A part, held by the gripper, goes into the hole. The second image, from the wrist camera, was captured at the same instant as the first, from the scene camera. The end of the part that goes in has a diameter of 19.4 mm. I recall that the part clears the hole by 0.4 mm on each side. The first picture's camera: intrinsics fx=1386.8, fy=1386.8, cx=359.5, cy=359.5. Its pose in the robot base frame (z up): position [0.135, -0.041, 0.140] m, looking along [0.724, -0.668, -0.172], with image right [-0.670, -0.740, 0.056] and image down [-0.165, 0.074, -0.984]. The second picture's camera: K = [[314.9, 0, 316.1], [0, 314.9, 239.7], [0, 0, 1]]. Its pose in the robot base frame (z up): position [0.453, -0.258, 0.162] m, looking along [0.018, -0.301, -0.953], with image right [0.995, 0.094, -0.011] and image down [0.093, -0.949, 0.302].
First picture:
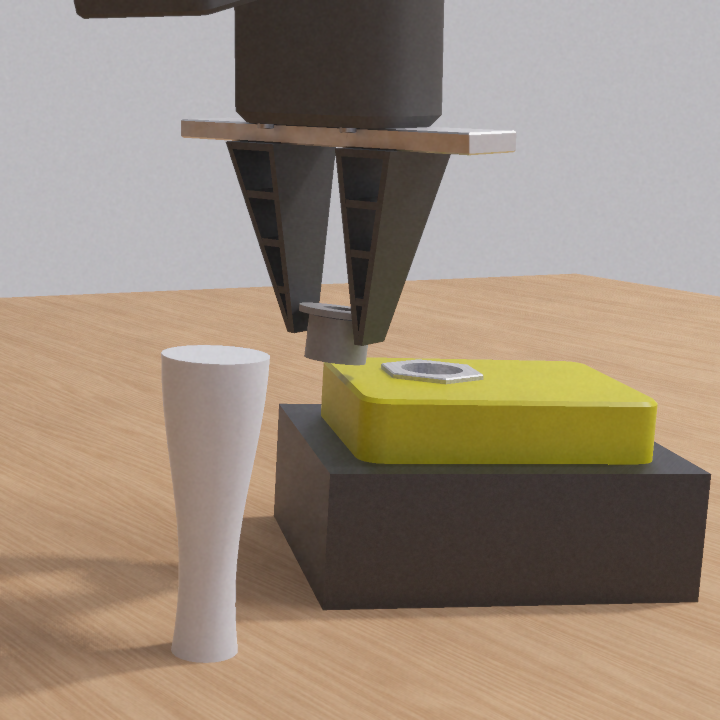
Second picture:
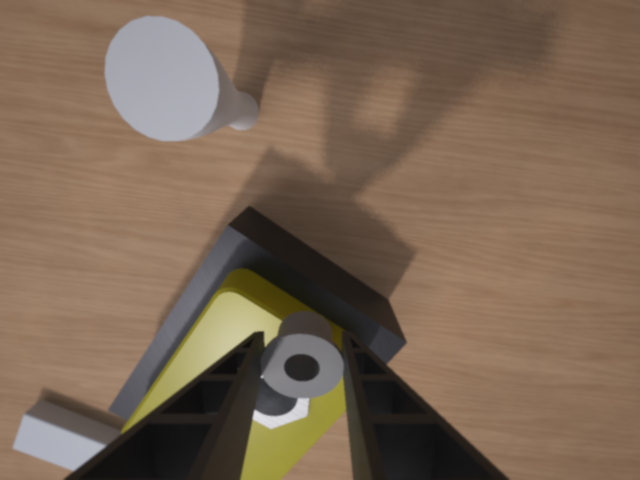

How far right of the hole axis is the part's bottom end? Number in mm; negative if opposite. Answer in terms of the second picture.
+8.7
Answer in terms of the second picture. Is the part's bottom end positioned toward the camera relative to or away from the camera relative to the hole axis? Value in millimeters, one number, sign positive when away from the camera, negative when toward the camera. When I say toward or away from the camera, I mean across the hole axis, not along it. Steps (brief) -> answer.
The second picture: leading end at (305, 333), hole at (272, 396)
The first picture: leading end at (334, 359), hole at (431, 368)
Let g be the gap along the axis, d the offset away from the second picture's camera, and s the offset to the right in the second picture
s ≈ 8.7 mm
In the second picture it looks -21.5 mm out along the axis: 0.7 g + 0.71 d - 0.03 s = -21.5
In the first picture it looks 0.7 mm out along the axis: 0.98 g + 0.12 d + 0.13 s = 0.7
Solving: g = 3.7 mm, d = -33.5 mm
Final answer: -33.5
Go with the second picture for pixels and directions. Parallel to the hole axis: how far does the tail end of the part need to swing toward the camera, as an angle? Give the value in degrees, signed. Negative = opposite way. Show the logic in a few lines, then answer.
If it were straight, the part would be seen about 34° from end-on
It's seen about 39° from end-on
Its tail end leans 39 - 34 = 5° away from the camera, so its leading end points toward the camera
Final answer: +5
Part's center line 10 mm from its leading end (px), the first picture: (338, 328)
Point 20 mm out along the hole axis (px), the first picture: (435, 307)
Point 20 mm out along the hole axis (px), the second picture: (264, 442)
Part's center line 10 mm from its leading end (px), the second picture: (303, 353)
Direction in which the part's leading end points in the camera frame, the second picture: [0.03, -0.38, 0.92]
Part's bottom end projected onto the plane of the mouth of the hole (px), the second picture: (305, 328)
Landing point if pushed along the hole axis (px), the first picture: (334, 371)
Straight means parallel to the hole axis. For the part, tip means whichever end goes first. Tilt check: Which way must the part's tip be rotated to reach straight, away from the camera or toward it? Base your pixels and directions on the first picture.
The tip must be rotated 3° away from the camera.
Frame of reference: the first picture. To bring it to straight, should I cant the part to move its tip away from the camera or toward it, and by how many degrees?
Tip away from the camera, 3°
